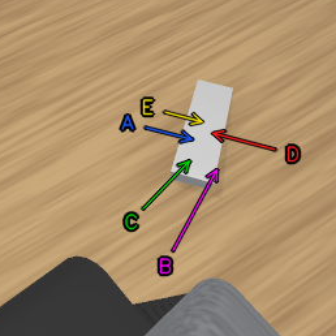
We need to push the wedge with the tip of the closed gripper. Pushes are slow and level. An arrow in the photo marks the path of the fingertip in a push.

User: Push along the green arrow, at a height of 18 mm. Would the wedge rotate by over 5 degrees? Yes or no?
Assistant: No
